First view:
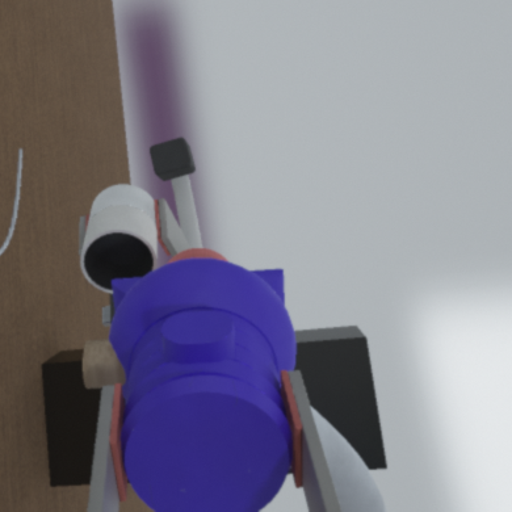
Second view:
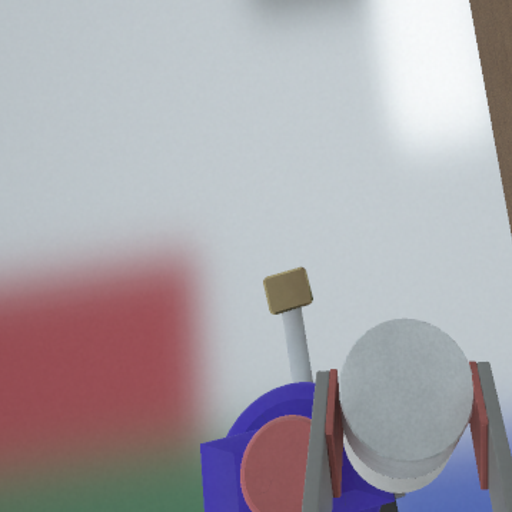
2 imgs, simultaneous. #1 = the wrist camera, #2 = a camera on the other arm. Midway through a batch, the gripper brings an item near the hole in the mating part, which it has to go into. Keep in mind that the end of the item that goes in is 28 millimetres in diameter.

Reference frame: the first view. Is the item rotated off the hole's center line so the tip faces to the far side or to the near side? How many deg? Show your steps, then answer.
If it were straight, the item would be seen about 36° from end-on
It's seen about 29° from end-on
Its back end leans 36 - 29 = 7° to the near side, so its tip points to the far side
Answer: Far side, 7 degrees
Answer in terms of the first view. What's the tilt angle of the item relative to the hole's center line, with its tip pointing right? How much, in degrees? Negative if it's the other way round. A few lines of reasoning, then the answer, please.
Tip at [198, 276]
50 mm back along its center line: [202, 360]
If it were straight, that would be at [208, 376]
The difference has a component of 7.3 px left
At about 3.31 px/mm, that's 7.3 / 3.31 = 2.2 mm
Its back end leans asin(2.2 / 50) = 3° that way, so its tip points right
Answer: 3
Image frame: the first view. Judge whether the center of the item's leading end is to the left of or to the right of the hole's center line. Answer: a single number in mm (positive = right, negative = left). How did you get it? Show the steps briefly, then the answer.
Tip at [198, 276], hole at [118, 262]
Gap along the axis ≈ 13.1 mm
Pushed straight in, it lands at [196, 257]
Its miss has a component of 77.7 px right
Scale that way ≈ 2.47 px/mm
Offset = 77.7 / 2.47 = 31.5 mm
Answer: 31.5
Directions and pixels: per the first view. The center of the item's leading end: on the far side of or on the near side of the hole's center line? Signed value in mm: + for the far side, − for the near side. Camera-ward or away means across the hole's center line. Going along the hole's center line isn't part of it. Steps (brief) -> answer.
The first view: tip at [198, 276], hole at [118, 262]
The second view: tip at [288, 468], hole at [398, 427]
Let g be the gap along the axis, d the offset away from the first view's camera, and s the offset to the right in the first view
s ≈ 31.5 mm
In the first view it looks 2.4 mm out along the axis: 0.57 g + 0.82 d - 0.1 s = 2.4
In the second view it looks -27.8 mm across the axis (right is positive): 0.54 d - 0.84 s = -27.8
Solving: g = 13.3 mm, d = -2.5 mm
Answer: -2.5
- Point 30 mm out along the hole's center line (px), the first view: [113, 311]
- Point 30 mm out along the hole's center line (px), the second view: [393, 450]
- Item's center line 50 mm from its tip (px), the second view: [302, 474]
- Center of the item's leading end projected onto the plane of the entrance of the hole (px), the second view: [284, 459]
